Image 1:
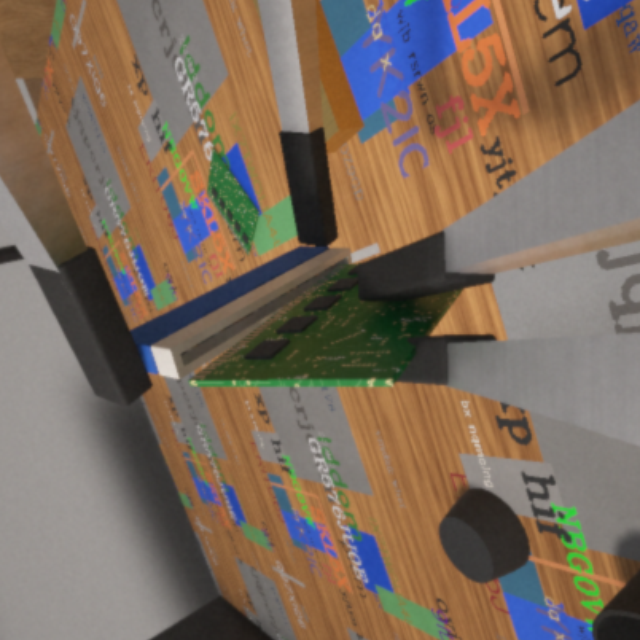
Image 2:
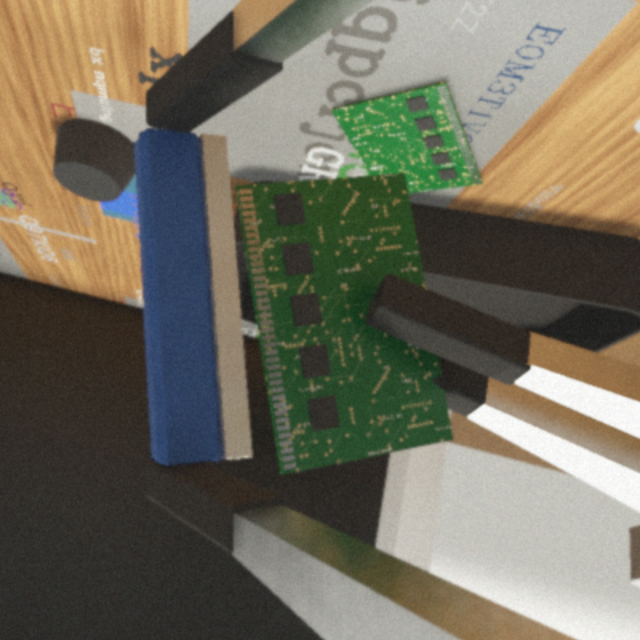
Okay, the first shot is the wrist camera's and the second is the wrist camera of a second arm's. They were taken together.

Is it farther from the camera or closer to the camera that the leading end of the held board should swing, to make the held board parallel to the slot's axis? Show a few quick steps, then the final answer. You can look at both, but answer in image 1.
If it were straight, the held board would be seen about 51° from end-on
It's seen about 53° from end-on
Its back end leans 53 - 51 = 2° farther from the camera, so its leading end points closer to the camera
Final answer: farther
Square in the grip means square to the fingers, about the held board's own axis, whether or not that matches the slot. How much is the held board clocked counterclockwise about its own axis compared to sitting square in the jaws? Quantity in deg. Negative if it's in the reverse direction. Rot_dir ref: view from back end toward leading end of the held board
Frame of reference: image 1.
27
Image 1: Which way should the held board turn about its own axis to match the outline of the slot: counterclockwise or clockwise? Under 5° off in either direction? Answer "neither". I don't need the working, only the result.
neither
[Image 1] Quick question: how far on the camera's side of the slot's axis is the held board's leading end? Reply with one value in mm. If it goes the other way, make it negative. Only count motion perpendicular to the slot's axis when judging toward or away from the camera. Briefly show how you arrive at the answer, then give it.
Image 1: leading end at (278, 314), slot at (279, 302)
Image 2: leading end at (258, 327), slot at (231, 293)
Let g be the gap along the axis, d the offset away from image 1's camera, and s the offset downward in image 1
s ≈ 3.7 mm
In image 1 it looks -0.1 mm out along the axis: 0.78 g + 0.63 d - 0.01 s = -0.1
In image 2 it looks 7.1 mm out along the axis: 0.9 g - 0.26 d - 0.34 s = 7.1
Solving: g = 6.8 mm, d = -8.5 mm
Final answer: 8.5
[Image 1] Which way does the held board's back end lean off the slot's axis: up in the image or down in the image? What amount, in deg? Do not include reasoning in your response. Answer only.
up, 9°
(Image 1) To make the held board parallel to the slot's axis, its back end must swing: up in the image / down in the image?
down
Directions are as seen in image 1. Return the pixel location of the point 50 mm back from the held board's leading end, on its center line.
(443, 302)
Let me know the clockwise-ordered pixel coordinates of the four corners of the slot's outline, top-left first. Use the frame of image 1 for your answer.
(180, 353), (347, 256), (348, 266), (184, 366)
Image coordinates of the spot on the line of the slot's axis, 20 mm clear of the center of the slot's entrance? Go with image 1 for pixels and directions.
(334, 307)
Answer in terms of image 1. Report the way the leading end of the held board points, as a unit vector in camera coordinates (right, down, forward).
[-0.89, 0.02, 0.46]
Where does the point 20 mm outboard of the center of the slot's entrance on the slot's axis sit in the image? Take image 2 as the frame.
(297, 293)
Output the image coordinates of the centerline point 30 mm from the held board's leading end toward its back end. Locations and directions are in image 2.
(358, 313)
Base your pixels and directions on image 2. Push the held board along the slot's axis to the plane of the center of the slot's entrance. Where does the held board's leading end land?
(235, 327)
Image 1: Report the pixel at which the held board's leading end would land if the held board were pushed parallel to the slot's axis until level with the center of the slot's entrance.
(259, 312)
